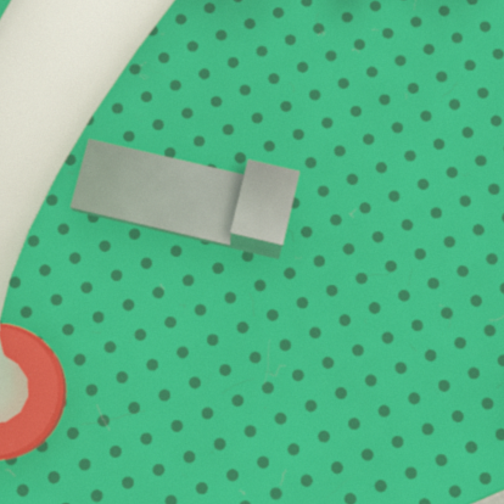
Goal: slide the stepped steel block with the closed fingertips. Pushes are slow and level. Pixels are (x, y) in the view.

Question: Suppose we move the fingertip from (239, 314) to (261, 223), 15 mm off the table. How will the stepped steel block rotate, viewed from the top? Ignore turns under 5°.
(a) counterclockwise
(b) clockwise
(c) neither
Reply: a
